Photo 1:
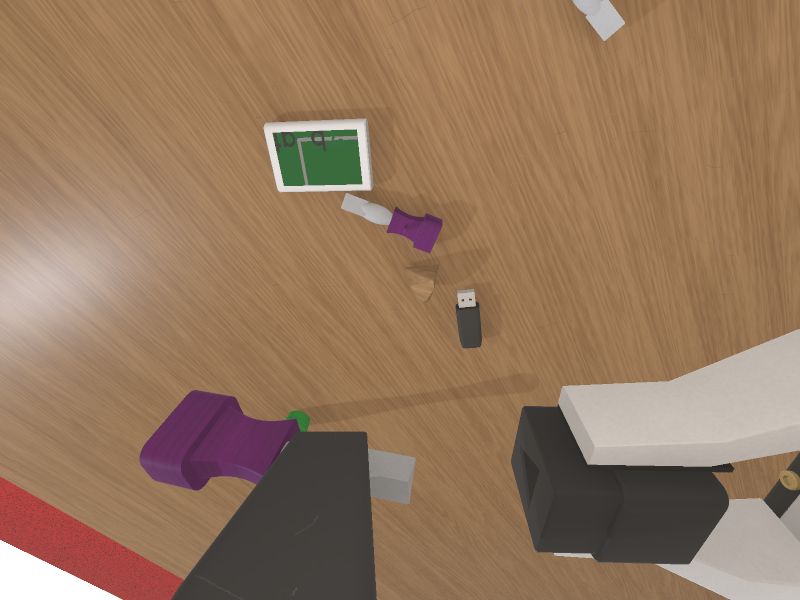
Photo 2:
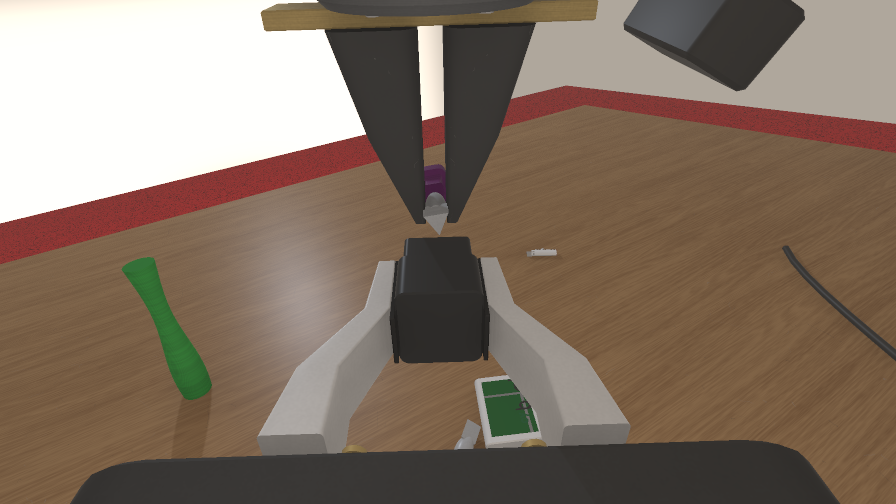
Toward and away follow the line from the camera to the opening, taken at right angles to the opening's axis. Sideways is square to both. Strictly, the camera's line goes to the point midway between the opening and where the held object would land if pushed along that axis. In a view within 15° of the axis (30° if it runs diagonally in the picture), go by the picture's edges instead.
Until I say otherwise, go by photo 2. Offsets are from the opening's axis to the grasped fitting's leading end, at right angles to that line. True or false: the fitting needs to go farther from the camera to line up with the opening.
True
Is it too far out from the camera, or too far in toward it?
Too far in toward the camera, 2.5 mm.
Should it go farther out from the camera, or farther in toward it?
Farther out from the camera, 2.5 mm.
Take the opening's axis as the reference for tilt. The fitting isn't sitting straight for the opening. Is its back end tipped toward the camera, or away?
Away
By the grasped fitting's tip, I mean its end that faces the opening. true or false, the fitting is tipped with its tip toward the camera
true
